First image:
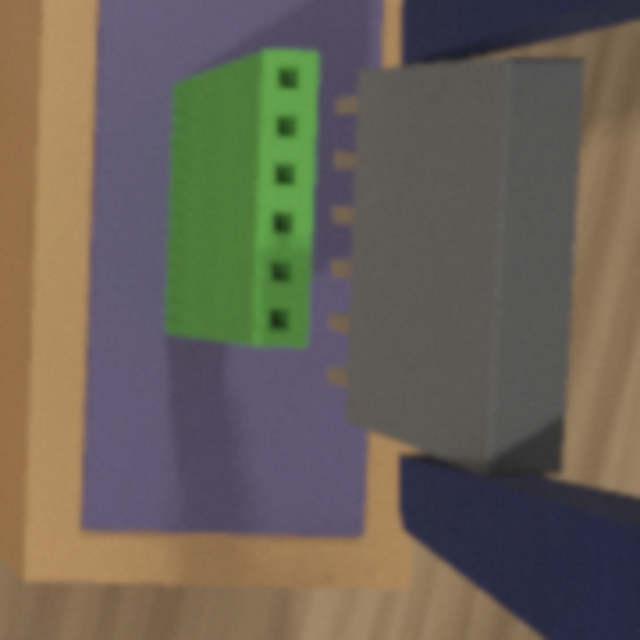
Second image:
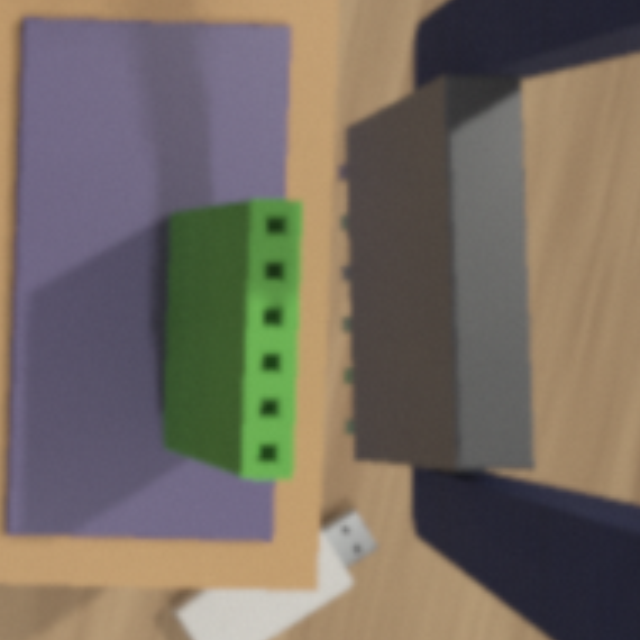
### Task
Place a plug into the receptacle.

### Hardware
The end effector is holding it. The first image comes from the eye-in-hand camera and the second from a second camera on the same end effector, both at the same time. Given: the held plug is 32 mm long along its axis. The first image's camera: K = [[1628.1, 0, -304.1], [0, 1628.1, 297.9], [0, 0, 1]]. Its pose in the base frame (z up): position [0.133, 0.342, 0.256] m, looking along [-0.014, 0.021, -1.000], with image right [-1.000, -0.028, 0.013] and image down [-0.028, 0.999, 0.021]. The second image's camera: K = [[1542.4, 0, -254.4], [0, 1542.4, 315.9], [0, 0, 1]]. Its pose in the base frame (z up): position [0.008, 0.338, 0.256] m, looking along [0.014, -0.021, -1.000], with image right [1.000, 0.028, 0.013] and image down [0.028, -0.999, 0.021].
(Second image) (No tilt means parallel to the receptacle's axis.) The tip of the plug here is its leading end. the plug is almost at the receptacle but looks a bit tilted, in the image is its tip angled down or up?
its tip is angled down.
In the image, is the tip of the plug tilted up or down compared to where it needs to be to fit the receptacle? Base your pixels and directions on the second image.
down
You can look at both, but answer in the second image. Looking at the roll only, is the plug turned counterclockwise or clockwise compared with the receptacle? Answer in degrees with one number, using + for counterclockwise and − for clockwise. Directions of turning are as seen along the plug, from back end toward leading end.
+1.9
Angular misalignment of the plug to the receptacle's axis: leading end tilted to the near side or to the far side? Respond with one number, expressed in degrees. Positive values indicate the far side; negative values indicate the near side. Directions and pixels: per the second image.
+3.5
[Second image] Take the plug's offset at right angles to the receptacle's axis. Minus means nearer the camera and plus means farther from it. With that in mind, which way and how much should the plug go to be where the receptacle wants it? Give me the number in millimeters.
-1 mm
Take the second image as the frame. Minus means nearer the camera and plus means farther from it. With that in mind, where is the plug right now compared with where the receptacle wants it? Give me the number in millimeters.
+1 mm
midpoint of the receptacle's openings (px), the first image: (285, 199)
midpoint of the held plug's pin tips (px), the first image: (339, 240)
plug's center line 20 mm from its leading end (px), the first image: (451, 256)
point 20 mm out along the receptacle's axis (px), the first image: (366, 190)
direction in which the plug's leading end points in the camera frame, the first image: [-0.07, -0.10, 0.99]
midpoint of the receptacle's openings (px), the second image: (272, 339)
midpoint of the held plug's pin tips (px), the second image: (349, 299)
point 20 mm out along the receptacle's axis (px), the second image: (344, 347)
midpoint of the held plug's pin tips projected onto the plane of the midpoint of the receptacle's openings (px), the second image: (285, 298)
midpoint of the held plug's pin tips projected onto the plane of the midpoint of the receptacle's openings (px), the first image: (271, 243)
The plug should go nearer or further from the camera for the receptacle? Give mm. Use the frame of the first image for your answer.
Further, 2 mm.
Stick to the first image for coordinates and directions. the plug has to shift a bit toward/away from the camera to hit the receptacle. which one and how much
away, 2 mm
